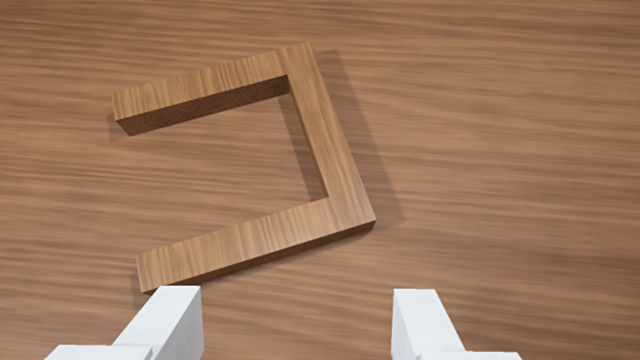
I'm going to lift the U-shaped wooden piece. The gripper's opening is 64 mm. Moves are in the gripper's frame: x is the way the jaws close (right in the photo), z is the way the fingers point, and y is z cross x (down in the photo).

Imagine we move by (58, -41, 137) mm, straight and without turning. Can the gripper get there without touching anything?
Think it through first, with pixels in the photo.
Path of the gripper's tip: (297, 317) to (404, 142)
Height above the table: 137 mm to 48 mm
Nothing is in the way.
Answer: Yes.

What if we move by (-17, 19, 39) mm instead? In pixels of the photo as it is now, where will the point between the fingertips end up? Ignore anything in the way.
(265, 308)

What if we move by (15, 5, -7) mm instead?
(341, 342)
